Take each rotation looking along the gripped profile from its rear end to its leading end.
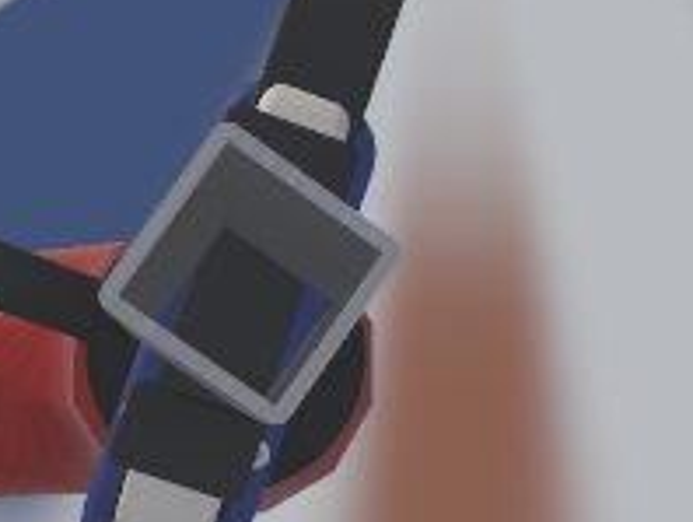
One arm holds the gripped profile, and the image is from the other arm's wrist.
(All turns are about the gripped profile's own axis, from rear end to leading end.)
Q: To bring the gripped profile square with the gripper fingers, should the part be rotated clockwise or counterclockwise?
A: clockwise
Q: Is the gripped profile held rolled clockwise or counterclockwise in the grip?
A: counterclockwise
